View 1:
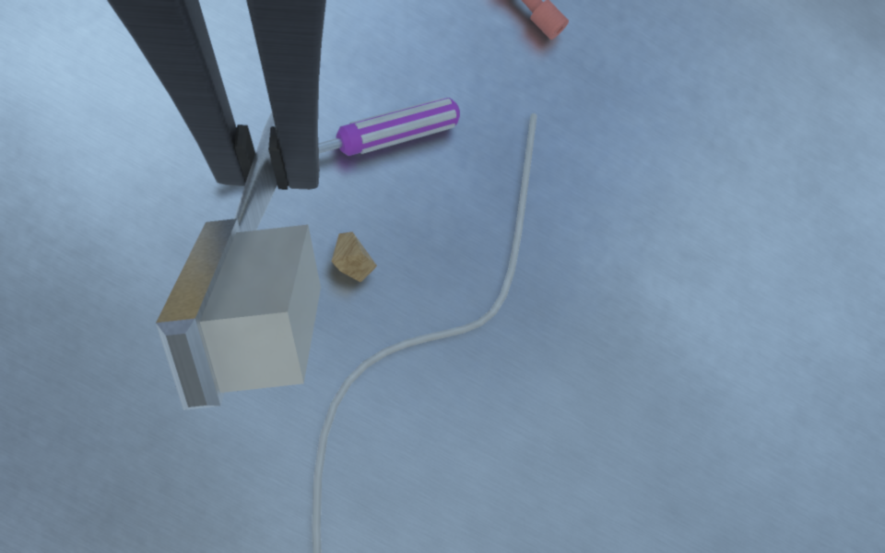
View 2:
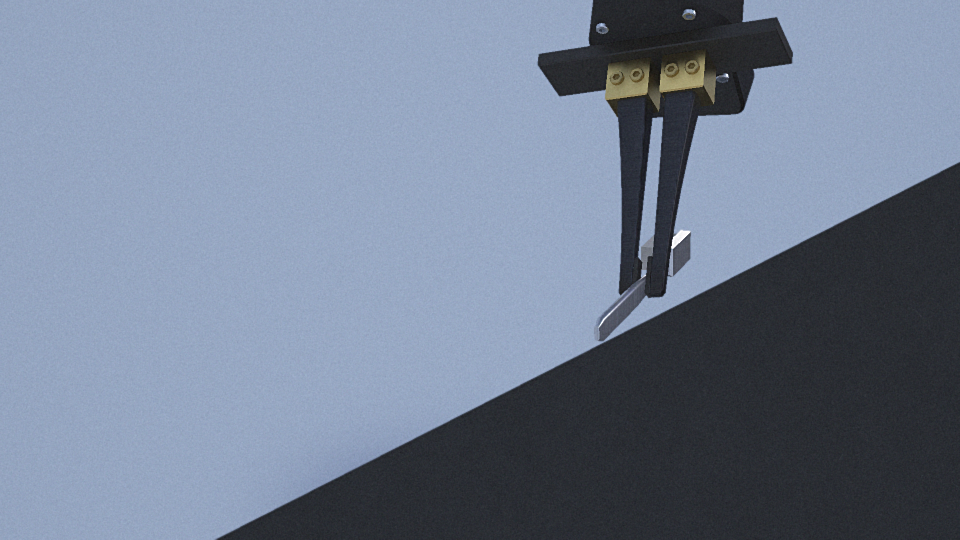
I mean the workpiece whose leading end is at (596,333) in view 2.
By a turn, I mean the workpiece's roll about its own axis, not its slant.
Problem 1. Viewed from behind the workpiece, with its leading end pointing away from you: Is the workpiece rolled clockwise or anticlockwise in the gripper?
Anticlockwise
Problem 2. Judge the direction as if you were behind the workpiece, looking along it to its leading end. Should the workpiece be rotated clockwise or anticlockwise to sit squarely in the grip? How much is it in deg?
Clockwise, 10 degrees
